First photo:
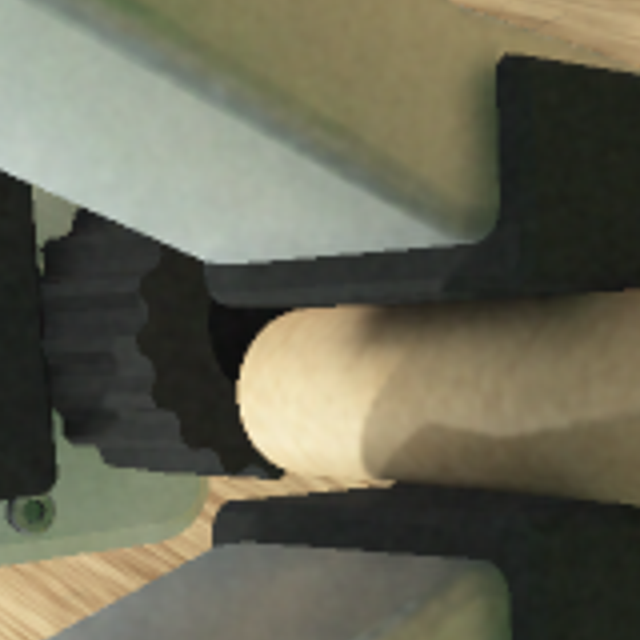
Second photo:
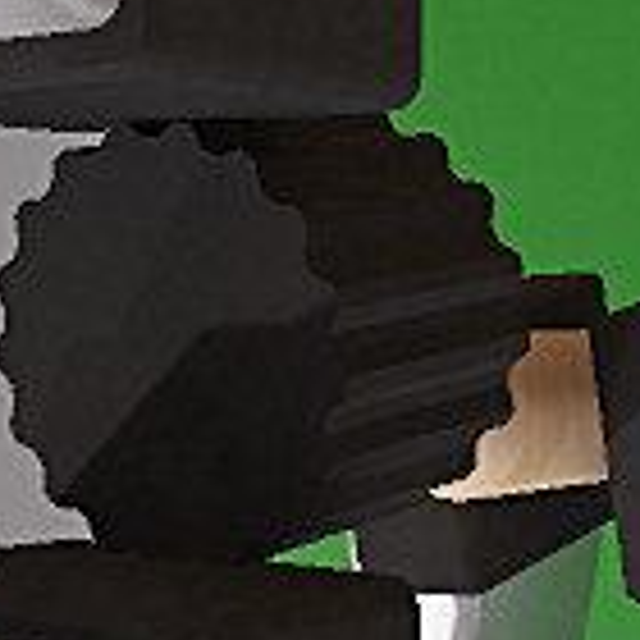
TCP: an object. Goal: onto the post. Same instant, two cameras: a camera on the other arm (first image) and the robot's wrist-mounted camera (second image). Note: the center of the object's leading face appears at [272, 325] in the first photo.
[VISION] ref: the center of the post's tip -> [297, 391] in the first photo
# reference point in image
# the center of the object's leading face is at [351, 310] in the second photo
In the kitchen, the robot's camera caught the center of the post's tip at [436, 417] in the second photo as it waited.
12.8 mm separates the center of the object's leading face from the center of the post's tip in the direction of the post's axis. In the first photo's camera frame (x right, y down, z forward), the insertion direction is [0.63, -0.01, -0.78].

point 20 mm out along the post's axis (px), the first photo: [141, 388]
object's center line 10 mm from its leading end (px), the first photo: [184, 329]
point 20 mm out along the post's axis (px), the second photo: [195, 436]
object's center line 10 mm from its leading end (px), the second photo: [218, 338]
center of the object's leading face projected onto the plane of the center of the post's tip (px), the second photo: [493, 310]
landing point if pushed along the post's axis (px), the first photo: [381, 321]
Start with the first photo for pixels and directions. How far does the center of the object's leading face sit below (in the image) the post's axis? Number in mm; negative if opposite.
-3.8
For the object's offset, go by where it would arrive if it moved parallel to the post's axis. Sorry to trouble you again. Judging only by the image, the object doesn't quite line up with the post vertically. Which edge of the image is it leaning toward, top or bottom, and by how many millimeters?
Top, 3.8 mm
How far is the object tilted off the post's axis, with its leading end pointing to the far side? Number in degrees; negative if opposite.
7
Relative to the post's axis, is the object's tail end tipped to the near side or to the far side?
near side
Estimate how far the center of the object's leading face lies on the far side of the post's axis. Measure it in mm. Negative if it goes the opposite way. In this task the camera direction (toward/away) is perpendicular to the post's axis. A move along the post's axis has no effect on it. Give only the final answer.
5.4
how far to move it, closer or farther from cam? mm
closer, 5.4 mm
